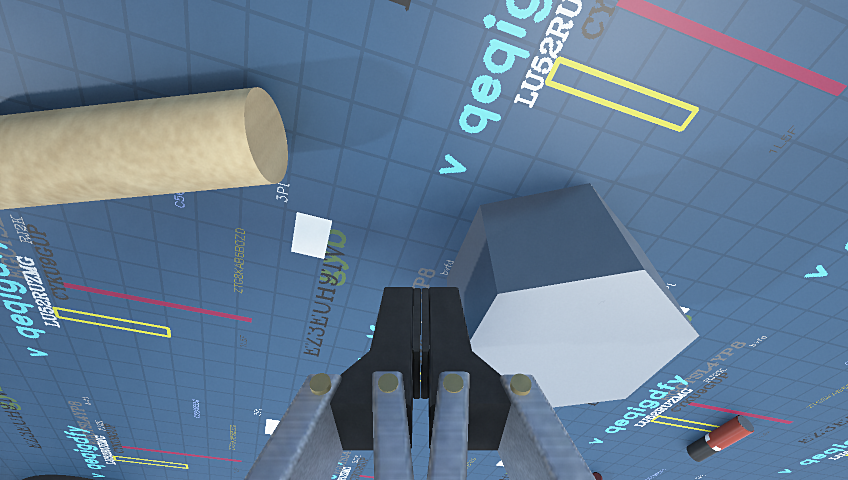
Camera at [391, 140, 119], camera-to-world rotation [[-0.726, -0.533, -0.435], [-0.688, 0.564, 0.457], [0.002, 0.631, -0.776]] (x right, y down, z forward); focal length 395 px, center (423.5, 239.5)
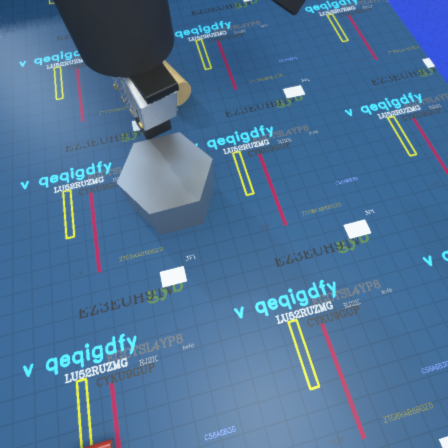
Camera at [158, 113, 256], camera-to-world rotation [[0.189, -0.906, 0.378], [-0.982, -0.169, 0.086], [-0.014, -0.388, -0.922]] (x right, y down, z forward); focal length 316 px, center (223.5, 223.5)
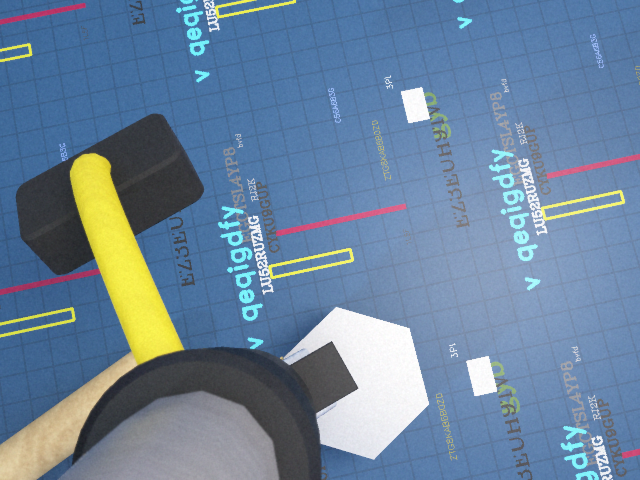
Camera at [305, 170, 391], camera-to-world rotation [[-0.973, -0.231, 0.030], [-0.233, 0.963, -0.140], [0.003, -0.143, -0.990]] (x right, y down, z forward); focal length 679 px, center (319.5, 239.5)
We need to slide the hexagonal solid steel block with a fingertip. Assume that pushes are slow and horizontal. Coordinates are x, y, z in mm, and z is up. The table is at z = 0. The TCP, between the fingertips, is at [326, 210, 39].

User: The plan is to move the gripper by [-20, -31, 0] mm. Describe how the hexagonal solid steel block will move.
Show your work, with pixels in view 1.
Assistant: The push goes from [421, 313] to [541, 294].
In view 1, it goes mostly right.
The center of mass is at [553, 302]. Projected to the push's height, it's at [566, 341].
The push's line passes above the center of mass.
Pushing right, above the center of mass, turns it clockwise.
Answer: It slides, and turns clockwise by about 20° (seen from above).

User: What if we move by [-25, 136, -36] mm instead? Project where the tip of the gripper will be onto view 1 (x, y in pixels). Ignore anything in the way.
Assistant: [289, 400]

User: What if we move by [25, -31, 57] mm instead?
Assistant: [442, 452]

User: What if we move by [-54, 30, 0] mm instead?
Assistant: [467, 410]
